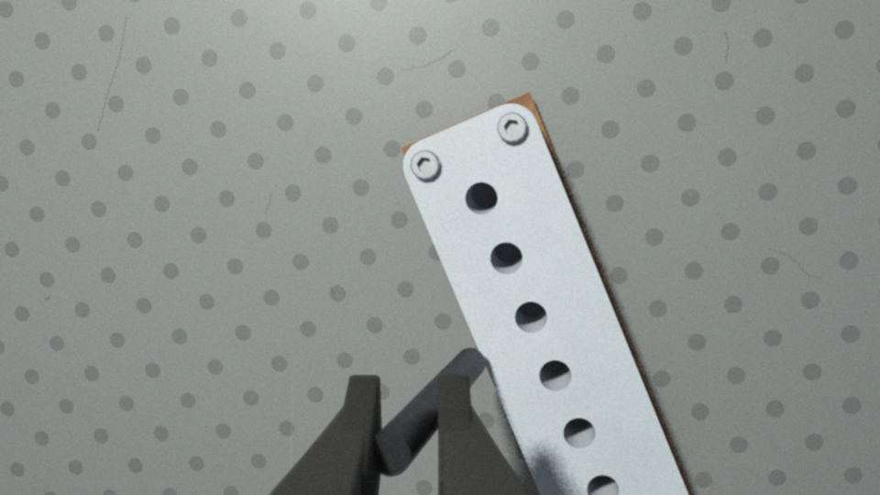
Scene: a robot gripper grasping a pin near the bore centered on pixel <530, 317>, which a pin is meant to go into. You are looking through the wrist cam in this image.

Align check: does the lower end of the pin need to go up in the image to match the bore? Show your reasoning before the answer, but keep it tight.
Tip at [470, 362], bore at [530, 317]
Gap along the axis ≈ 3.8 mm
Pushed straight in, it lands at [472, 357]
Its miss has a component of 42.5 px down in the image
Scale that way ≈ 4.16 px/mm
Offset = 42.5 / 4.16 = 10.2 mm
So: yes

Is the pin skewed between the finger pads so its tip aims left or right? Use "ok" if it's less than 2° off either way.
right

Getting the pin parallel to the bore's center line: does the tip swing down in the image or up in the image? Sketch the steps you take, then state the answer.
Tip at [470, 362]
50 mm back along its center line: [409, 431]
If it were straight, that would be at [445, 447]
The difference has a component of 13.4 px up in the image
At about 5.71 px/mm, that's 13.4 / 5.71 = 2.3 mm
Its back end leans asin(2.3 / 50) = 3° that way, so its tip points down in the image
So: up
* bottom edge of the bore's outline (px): [530, 332]
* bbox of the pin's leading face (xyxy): [456, 347, 485, 377]
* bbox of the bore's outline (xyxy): [514, 301, 547, 332]
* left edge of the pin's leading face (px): [456, 361]
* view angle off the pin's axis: 18°
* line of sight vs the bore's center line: 13°
